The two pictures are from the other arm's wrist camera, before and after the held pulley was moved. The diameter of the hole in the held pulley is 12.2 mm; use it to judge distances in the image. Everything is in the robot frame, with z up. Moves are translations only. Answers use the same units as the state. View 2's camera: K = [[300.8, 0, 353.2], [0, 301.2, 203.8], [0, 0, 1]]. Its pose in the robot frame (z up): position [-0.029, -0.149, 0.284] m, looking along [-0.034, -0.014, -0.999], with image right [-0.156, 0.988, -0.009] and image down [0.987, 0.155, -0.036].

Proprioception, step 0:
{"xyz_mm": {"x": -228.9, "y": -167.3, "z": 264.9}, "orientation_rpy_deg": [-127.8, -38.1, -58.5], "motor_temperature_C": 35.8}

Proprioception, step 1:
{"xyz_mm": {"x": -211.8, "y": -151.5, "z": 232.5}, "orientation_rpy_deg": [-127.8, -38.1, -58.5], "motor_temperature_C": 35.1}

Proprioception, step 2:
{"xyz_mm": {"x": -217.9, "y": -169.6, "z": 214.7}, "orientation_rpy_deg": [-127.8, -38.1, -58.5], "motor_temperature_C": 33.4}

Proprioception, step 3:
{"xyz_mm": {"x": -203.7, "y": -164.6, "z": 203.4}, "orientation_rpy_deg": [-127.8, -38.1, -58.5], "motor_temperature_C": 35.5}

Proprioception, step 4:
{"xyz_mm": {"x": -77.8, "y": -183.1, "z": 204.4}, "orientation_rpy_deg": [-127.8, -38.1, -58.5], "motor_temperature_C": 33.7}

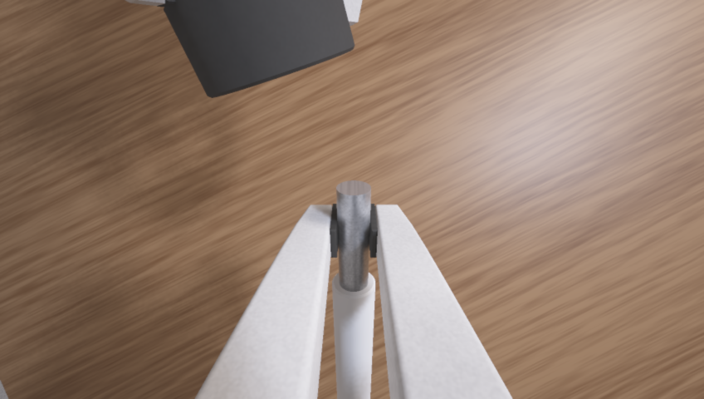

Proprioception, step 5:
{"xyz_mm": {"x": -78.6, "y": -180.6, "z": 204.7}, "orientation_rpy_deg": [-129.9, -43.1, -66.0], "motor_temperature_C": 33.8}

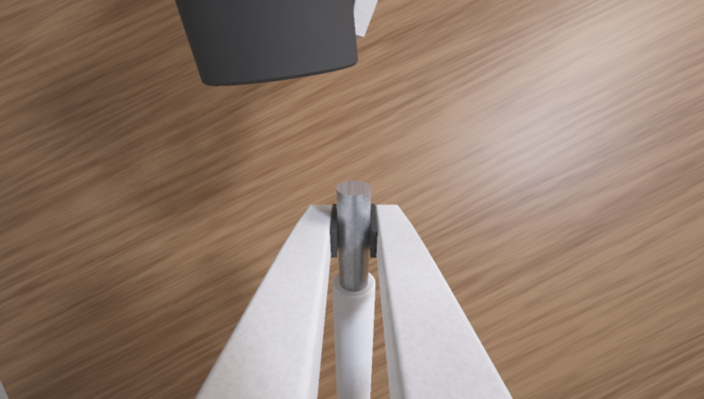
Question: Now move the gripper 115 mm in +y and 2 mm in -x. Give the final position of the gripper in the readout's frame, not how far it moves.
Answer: {"x": -80.6, "y": -65.6, "z": 204.7}
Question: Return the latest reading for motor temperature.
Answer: 33.8 C
